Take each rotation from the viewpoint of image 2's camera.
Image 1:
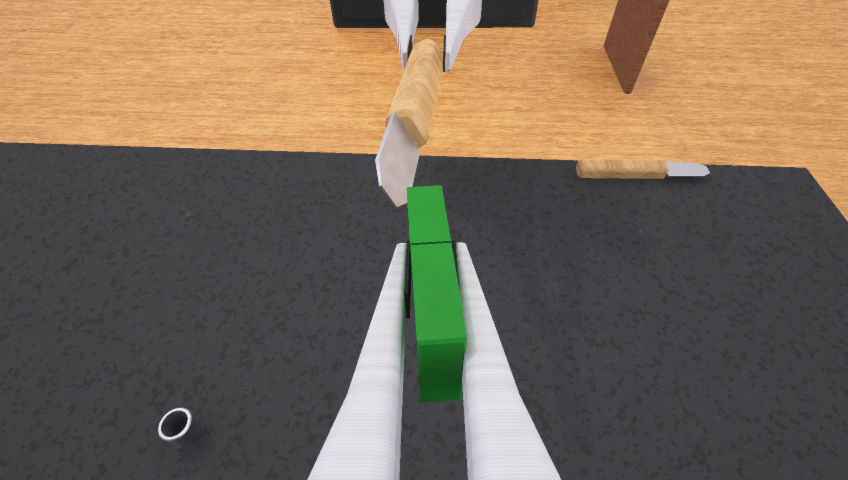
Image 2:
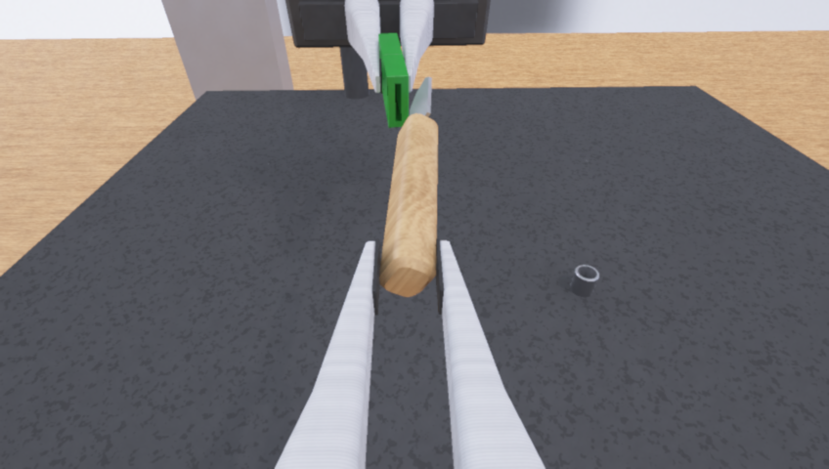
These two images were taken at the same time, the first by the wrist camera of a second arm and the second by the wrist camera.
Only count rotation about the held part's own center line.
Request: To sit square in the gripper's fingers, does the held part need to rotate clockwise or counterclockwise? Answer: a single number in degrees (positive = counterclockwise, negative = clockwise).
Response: 28
